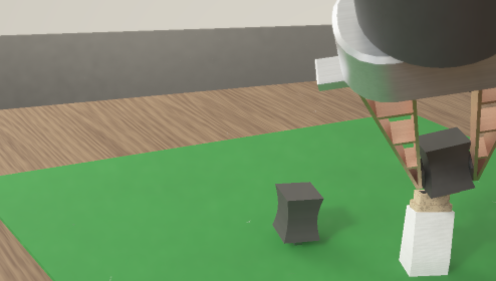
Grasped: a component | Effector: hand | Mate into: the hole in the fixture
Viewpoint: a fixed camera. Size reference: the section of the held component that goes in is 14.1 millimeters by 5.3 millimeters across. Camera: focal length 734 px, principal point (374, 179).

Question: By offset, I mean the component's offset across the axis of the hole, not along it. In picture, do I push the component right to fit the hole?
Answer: No
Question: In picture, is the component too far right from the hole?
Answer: Yes
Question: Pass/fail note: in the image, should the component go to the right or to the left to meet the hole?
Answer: To the left
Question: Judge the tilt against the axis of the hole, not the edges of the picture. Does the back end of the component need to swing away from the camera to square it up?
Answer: Yes
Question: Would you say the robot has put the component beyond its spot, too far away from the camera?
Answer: No
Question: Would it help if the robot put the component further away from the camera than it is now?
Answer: Yes
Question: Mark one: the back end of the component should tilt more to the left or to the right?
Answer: right
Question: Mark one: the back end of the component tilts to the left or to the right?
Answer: left
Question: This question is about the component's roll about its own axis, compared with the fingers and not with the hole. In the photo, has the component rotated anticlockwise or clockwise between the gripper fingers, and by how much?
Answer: It has rotated 11° anticlockwise between the fingers.
